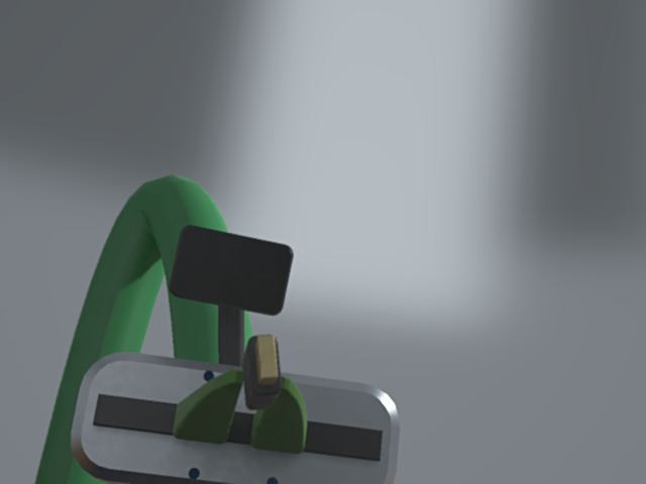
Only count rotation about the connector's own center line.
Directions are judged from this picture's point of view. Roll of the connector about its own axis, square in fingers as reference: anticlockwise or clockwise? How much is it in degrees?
12.4° anticlockwise
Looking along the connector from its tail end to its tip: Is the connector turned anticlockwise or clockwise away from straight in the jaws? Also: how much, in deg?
12.4° clockwise
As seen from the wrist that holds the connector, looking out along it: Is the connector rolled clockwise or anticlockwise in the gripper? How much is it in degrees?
12.4° clockwise
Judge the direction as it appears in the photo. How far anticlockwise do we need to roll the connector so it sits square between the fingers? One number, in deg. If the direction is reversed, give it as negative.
-12.4
